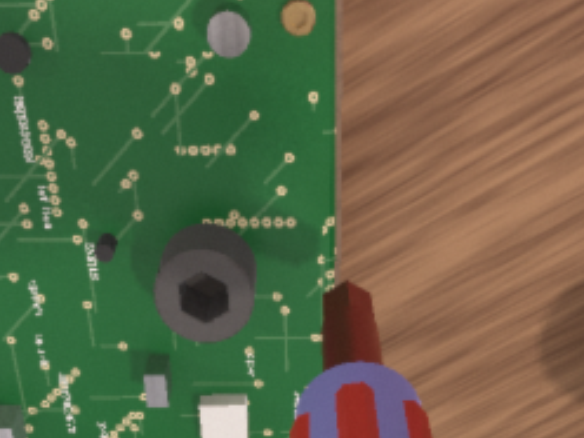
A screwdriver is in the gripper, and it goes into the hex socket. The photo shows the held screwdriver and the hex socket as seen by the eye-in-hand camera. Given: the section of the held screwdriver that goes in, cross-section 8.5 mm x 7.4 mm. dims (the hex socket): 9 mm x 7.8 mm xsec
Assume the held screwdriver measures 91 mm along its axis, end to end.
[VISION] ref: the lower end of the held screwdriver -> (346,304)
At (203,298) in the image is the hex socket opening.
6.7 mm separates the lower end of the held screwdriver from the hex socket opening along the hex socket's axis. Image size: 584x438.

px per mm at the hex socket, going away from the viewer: 5.7
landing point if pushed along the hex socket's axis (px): (345,286)
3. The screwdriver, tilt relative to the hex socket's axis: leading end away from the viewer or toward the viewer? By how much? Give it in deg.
2° away
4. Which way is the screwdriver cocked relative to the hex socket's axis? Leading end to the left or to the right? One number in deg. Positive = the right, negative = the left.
-1
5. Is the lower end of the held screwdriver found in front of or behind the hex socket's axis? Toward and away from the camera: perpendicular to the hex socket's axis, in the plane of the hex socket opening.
in front
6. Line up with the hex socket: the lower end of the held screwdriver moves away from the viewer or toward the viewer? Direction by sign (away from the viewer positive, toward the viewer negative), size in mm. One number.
3.9
